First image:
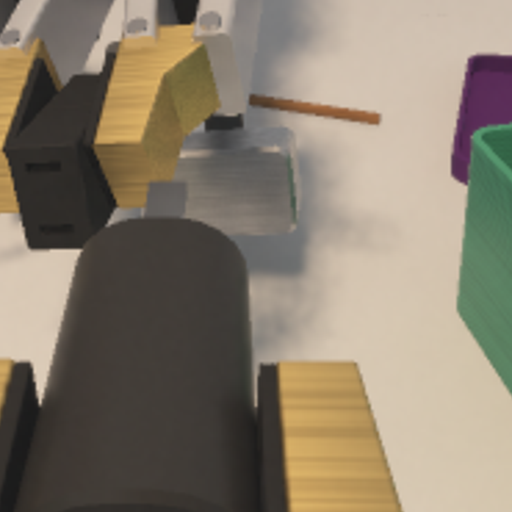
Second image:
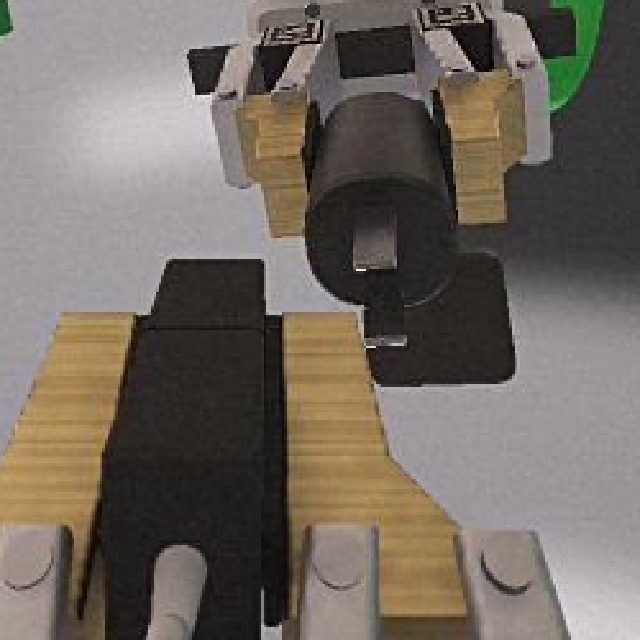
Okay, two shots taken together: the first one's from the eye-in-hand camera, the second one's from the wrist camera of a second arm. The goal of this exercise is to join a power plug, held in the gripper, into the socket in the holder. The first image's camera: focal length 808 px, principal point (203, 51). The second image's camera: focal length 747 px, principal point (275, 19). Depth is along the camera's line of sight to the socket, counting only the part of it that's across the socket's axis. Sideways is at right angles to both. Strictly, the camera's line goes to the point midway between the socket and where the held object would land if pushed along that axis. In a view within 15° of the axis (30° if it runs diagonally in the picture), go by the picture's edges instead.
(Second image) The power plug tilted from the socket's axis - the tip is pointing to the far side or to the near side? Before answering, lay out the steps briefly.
Tip at (380, 304)
50 mm back along its center line: (379, 167)
If it were straight, that would be at (347, 192)
The difference has a component of 23.8 px to the near side
At about 4.57 px/mm, that's 23.8 / 4.57 = 5.2 mm
Its rear end leans asin(5.2 / 50) = 6° that way, so its tip points to the far side
Final answer: far side

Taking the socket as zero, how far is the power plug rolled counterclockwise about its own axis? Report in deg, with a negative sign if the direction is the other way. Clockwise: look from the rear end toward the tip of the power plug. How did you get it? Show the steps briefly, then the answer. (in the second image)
Across its tip, its midline runs from (358, 305) to (401, 303)
Matched to the socket, that would run from (358, 303) to (402, 306)
So it's rolled about 8° clockwise
Final answer: -8

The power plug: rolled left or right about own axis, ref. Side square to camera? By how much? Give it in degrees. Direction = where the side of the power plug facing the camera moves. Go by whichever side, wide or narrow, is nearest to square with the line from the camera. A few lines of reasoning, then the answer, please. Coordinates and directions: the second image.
Across its tip, its midline runs from (358, 305) to (401, 303)
Square to the camera, that would run from (358, 303) to (402, 305)
So it's rolled about 6° left
Final answer: left, 6°

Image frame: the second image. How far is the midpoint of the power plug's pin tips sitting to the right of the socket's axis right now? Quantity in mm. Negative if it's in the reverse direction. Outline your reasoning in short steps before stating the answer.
Tip at (380, 304), socket at (216, 331)
Gap along the axis ≈ 6.3 mm
Pushed straight in, it lands at (386, 326)
Its miss has a component of 170.0 px right
Scale that way ≈ 7.2 px/mm
Offset = 170.0 / 7.2 = 23.6 mm
Final answer: +23.6

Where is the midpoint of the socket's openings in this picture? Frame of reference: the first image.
(50, 199)

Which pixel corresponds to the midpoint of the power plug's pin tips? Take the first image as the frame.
(168, 215)

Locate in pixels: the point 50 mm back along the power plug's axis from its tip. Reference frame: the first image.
(144, 473)

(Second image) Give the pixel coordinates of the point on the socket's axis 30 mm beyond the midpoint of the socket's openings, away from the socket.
(229, 245)

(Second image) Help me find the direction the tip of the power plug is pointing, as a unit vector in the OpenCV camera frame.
[-0.13, 0.21, -0.97]

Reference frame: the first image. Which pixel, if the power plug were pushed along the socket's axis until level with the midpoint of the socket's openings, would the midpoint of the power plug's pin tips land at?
(176, 197)
